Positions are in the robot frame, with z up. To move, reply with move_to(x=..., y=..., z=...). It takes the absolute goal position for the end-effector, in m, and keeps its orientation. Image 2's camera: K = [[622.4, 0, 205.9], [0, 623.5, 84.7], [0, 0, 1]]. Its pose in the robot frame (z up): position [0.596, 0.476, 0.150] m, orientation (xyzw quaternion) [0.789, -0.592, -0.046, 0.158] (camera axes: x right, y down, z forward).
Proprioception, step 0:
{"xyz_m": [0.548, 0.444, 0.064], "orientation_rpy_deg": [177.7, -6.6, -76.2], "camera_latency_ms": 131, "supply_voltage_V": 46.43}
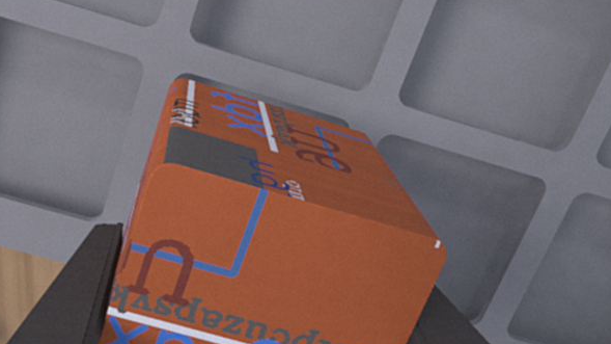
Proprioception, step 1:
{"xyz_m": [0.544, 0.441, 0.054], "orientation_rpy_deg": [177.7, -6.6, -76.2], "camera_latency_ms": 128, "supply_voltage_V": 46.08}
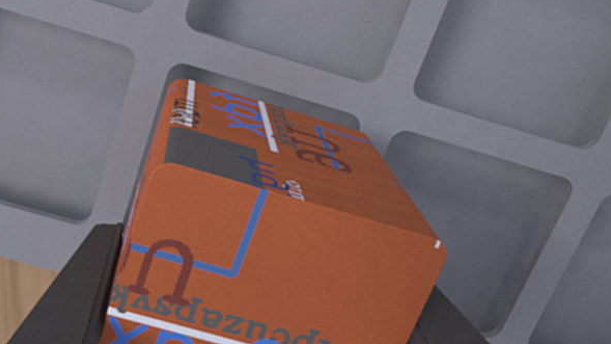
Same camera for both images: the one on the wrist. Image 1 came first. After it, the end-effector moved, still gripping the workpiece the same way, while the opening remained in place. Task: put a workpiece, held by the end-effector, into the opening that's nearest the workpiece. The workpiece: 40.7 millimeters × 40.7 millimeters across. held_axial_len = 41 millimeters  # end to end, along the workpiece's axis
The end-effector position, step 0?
[0.548, 0.444, 0.064]

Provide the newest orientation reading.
[177.7, -6.6, -76.2]

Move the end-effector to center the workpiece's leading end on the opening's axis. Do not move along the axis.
move_to(x=0.544, y=0.441, z=0.054)
